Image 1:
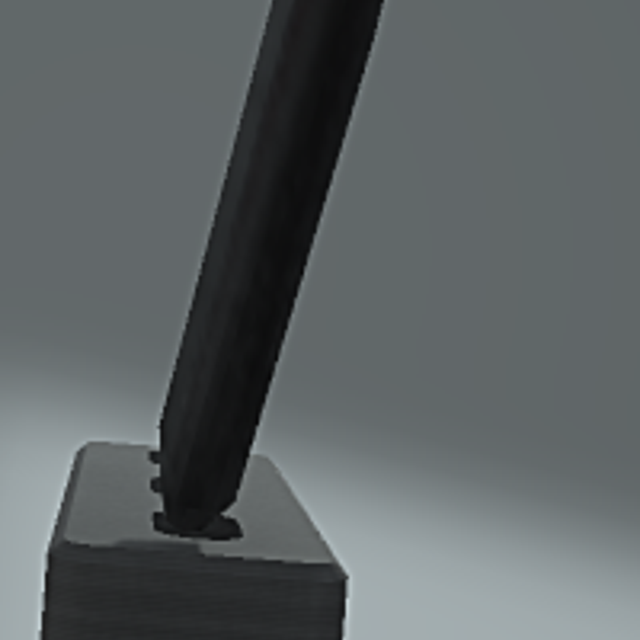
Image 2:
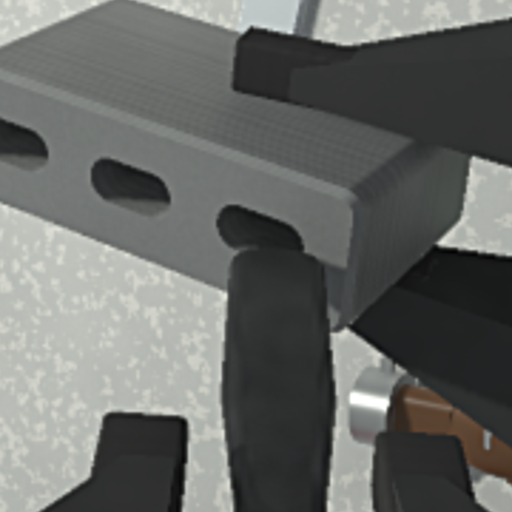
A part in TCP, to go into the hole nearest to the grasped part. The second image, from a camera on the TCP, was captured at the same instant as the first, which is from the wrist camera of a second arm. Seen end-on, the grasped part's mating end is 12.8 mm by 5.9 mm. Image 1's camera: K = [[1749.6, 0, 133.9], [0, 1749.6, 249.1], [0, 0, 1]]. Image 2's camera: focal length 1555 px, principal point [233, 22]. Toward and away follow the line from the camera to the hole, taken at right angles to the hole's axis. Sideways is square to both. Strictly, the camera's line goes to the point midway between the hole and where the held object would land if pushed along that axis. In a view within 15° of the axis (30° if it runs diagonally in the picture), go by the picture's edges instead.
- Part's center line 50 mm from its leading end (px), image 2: [279, 437]

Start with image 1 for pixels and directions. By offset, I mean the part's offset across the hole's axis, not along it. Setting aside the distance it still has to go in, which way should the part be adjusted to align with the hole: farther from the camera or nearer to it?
Farther

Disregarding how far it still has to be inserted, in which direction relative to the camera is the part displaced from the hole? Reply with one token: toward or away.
toward
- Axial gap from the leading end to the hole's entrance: 2 mm

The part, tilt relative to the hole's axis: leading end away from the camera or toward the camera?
Away

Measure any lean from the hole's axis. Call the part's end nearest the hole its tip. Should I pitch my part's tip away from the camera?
No.

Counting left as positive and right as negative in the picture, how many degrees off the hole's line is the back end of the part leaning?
-9°

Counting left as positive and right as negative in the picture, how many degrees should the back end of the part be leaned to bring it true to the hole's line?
9°
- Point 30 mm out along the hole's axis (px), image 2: [137, 327]
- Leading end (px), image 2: [276, 261]
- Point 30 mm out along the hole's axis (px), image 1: [227, 147]
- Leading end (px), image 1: [185, 500]
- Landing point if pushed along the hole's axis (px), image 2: [285, 254]

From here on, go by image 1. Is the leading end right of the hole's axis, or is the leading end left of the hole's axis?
Left

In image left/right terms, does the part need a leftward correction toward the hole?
No
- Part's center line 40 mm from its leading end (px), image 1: [320, 22]
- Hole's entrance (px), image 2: [259, 236]
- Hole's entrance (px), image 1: [196, 524]
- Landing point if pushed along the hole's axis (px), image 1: [183, 532]

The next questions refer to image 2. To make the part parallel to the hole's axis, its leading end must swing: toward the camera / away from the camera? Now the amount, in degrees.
Toward, 25°

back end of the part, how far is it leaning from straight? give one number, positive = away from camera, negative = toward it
-25°
